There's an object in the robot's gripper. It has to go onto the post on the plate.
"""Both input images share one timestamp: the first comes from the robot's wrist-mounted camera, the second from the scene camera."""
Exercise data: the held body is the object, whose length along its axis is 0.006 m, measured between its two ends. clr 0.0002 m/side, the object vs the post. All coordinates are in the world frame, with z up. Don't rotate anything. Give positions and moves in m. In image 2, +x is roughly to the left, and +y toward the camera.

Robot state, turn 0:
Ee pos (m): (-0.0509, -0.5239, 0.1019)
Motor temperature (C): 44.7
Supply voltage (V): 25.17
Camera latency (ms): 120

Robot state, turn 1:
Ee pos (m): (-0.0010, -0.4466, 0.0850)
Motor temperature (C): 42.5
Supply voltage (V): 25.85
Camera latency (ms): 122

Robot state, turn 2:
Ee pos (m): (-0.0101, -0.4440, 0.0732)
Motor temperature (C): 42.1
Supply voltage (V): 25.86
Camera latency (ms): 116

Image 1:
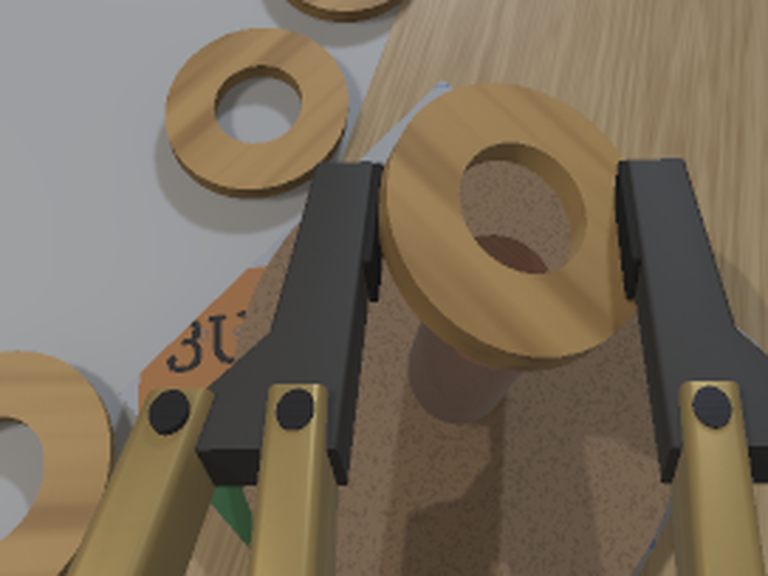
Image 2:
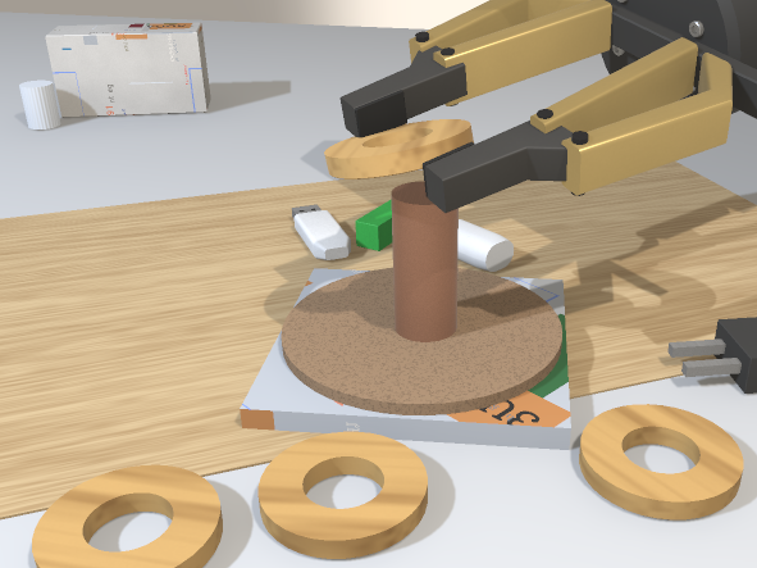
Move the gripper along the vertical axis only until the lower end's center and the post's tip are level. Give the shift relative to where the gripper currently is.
(0.0000, 0.0000, -0.0123)

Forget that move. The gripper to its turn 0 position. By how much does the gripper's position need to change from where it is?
(-0.0408, -0.0799, 0.0287)
